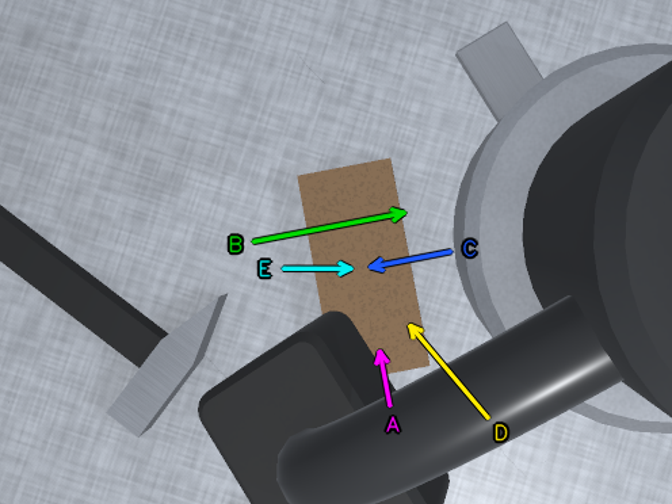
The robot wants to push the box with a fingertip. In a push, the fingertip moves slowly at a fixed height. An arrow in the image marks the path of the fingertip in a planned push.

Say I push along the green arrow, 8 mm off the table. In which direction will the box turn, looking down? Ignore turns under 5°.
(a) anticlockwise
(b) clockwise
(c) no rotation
b

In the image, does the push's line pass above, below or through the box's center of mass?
Above it

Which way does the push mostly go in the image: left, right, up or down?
right

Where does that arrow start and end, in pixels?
From (253, 241) to (403, 213)
